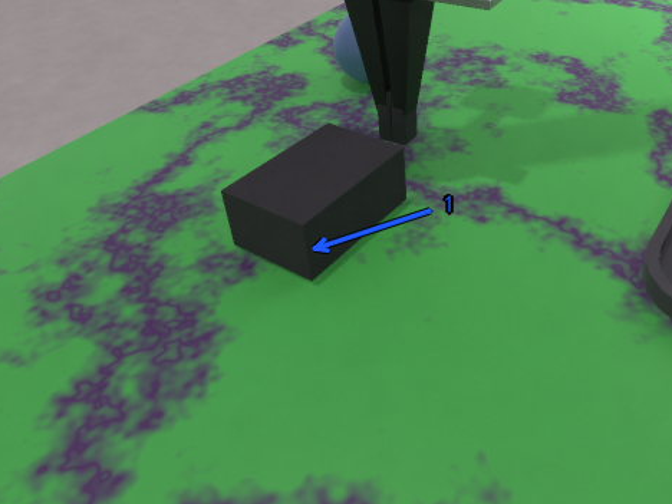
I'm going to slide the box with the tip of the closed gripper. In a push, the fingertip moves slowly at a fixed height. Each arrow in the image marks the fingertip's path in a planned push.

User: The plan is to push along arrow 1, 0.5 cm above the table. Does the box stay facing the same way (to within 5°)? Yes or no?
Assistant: No
